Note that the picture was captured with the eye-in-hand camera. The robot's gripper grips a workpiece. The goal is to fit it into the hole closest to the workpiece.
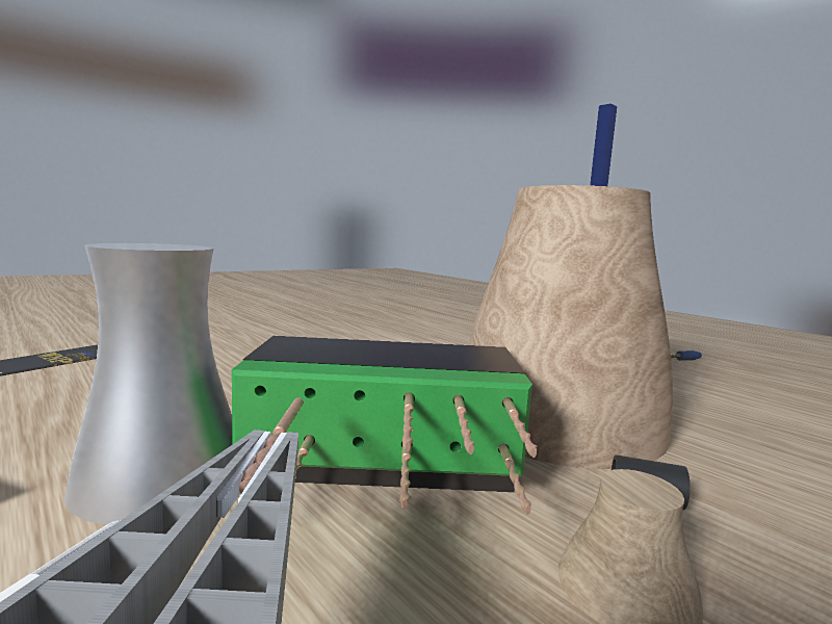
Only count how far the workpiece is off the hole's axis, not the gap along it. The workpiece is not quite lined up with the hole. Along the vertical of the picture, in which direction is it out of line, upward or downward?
Upward
